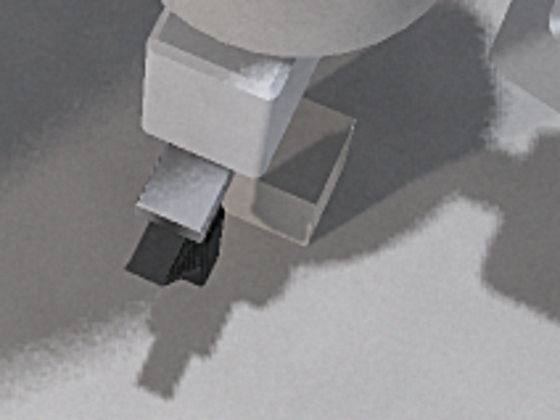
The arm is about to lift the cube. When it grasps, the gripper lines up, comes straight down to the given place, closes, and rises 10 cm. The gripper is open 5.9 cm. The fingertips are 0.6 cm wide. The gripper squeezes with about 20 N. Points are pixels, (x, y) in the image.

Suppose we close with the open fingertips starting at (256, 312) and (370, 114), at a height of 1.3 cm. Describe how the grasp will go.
It's held firmly, and lifts cleanly.
